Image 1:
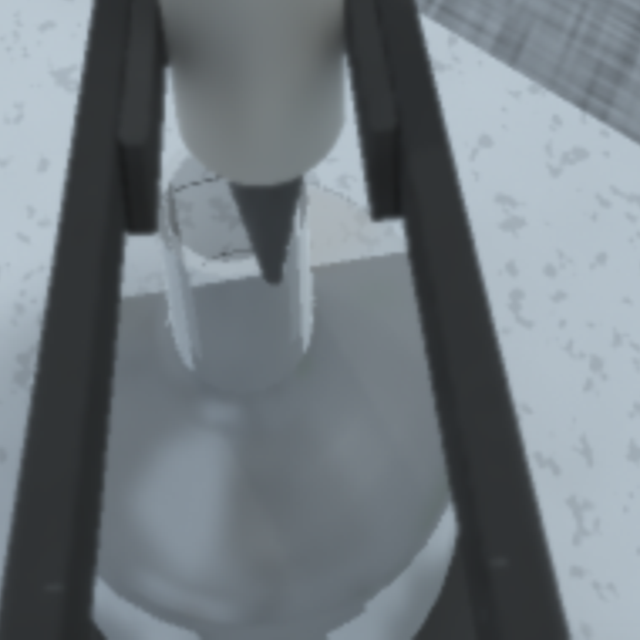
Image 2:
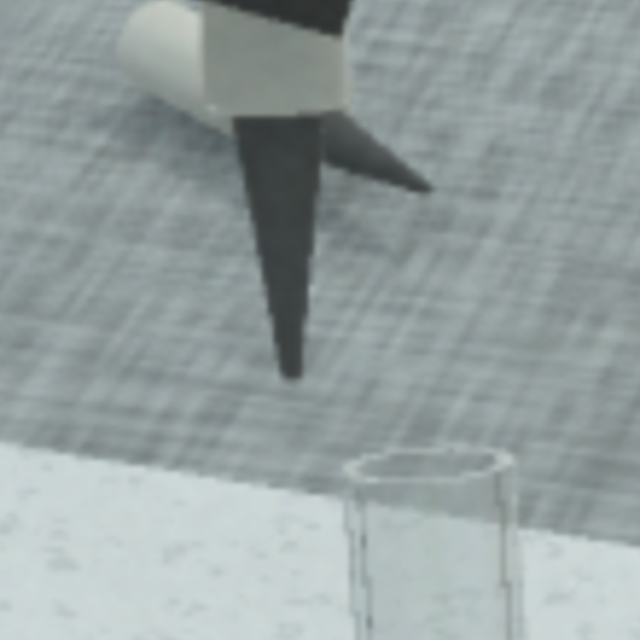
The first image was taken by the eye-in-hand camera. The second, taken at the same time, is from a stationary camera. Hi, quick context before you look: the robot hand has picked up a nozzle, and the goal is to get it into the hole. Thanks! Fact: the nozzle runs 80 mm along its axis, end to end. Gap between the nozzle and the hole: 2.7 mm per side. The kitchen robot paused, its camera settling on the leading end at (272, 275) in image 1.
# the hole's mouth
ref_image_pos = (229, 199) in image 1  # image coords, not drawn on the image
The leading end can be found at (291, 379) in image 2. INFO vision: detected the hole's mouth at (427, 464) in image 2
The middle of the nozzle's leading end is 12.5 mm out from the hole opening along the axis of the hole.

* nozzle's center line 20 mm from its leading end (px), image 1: (265, 173)
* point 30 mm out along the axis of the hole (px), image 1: (214, 56)
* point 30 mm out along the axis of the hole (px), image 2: (409, 201)
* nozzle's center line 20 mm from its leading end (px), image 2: (282, 199)
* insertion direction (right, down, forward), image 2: [0.07, 0.99, 0.08]
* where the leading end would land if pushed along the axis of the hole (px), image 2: (299, 490)
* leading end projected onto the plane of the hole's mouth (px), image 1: (276, 329)
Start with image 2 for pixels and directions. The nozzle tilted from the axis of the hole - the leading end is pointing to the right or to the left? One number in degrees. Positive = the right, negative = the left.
-1.4
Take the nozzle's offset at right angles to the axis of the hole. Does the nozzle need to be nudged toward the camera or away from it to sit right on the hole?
Away from it
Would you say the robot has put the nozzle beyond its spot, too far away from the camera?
No
